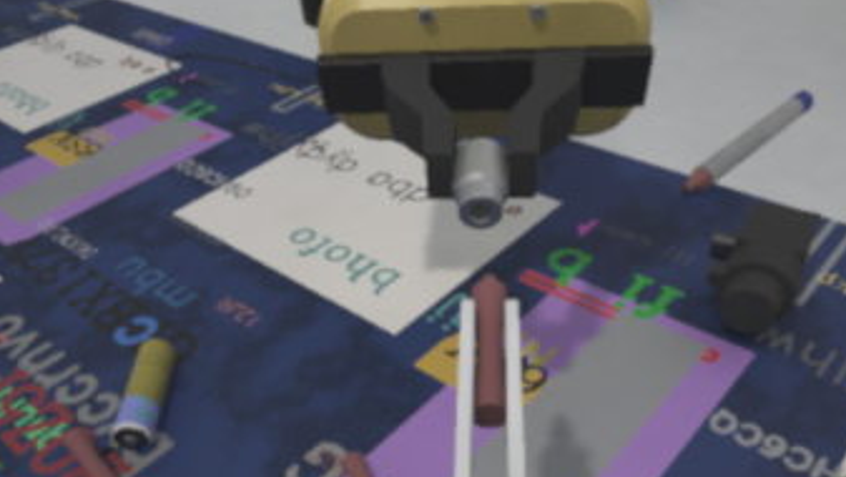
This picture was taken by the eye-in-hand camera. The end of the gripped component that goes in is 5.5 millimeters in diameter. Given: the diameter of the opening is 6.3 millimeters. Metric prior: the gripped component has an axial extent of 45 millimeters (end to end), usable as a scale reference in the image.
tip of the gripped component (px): (489, 278)
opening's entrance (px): (480, 213)
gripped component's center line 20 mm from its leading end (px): (489, 334)
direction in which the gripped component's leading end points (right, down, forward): [0.04, -0.77, 0.64]
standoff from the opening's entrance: 21 mm
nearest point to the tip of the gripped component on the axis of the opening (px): (479, 268)
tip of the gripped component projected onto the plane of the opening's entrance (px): (489, 223)
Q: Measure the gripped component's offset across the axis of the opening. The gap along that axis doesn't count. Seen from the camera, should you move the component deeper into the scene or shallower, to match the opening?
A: Shallower
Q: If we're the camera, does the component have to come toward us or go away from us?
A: toward us
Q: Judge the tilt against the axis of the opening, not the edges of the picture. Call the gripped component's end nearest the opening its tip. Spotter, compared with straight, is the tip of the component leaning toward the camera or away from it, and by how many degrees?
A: Away from the camera, 4°
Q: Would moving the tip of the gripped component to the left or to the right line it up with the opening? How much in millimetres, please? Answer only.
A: 3 mm left
